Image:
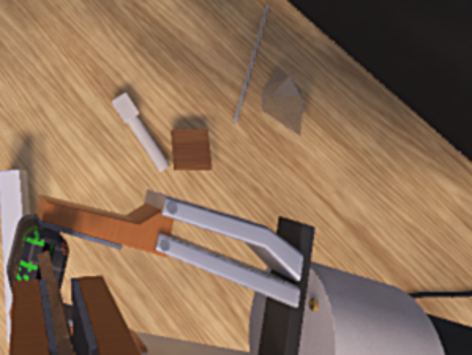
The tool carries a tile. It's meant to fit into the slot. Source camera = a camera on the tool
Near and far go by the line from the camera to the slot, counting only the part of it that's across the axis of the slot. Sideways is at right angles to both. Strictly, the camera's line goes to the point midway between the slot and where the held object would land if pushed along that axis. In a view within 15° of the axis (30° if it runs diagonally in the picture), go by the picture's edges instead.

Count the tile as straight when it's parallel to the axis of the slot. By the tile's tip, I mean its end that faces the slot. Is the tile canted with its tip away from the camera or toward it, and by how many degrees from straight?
Tip toward the camera, 3°
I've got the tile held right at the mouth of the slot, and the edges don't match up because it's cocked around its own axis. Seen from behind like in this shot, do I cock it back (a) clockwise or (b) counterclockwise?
a
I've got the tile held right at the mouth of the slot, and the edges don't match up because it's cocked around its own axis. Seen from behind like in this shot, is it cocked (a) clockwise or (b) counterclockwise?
b
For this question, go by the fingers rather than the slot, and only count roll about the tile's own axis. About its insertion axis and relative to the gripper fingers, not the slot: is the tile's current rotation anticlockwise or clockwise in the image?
anticlockwise
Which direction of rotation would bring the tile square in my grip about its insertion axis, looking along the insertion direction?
Clockwise
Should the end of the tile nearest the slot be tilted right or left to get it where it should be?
left
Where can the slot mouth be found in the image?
[45, 265]
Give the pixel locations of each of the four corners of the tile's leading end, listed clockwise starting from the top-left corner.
[37, 254], [47, 250], [60, 292], [50, 296]
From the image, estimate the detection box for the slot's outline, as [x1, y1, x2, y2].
[34, 242, 55, 288]
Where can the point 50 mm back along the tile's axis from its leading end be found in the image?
[64, 338]
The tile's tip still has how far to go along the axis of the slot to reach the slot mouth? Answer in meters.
0.0112 m
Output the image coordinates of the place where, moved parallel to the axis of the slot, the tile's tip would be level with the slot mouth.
[44, 265]
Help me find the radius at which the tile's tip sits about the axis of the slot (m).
0.0001 m
